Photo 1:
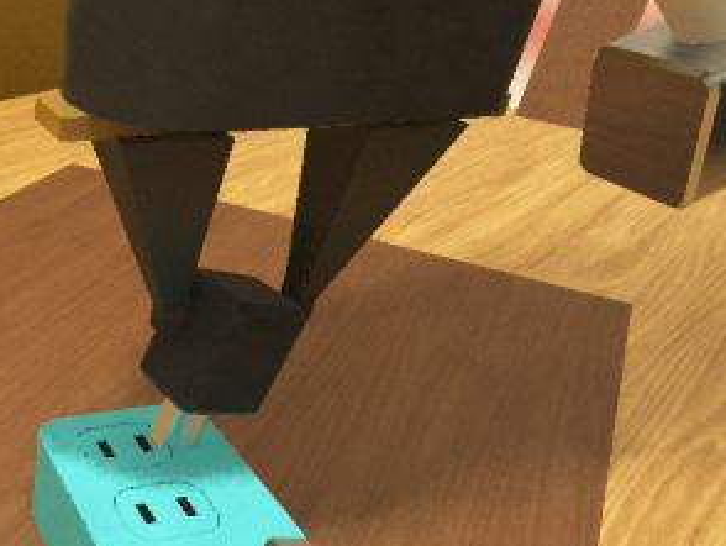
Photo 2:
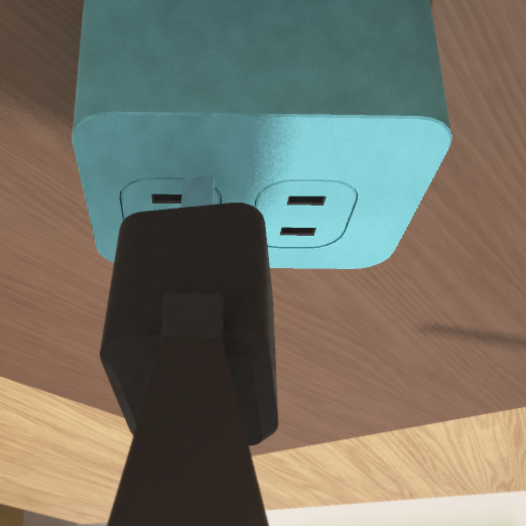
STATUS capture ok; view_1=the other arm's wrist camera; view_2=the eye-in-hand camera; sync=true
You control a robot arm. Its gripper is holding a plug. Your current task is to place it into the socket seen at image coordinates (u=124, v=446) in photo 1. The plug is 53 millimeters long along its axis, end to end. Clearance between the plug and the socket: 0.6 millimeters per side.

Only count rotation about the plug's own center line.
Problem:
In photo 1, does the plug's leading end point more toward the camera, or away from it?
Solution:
away
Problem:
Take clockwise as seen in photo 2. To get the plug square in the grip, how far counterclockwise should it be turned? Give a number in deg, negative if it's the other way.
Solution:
-10
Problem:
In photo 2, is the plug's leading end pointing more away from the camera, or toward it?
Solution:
away
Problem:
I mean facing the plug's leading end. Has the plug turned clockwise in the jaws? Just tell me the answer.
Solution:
yes
